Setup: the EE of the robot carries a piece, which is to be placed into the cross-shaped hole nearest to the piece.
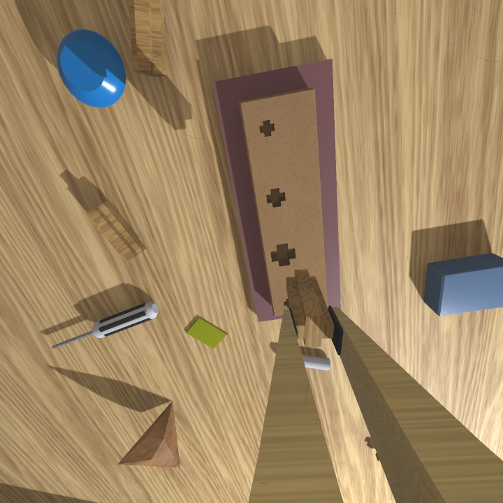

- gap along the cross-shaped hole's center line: 37 mm
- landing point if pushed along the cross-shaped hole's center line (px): (291, 254)
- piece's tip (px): (300, 282)

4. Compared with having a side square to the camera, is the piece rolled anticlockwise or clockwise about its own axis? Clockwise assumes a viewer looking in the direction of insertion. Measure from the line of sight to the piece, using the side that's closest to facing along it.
clockwise
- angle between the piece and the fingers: 3 deg

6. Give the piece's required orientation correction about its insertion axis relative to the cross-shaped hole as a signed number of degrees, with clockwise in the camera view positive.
-7°

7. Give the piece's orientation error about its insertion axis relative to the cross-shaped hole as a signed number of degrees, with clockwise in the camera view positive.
7°
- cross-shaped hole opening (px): (283, 255)

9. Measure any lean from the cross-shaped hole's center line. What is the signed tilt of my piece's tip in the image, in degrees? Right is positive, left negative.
2°

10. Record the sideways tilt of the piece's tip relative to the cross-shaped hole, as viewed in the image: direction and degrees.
Right, 2°

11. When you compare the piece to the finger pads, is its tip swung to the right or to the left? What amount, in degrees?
right, 3 deg
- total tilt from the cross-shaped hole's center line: 2 deg
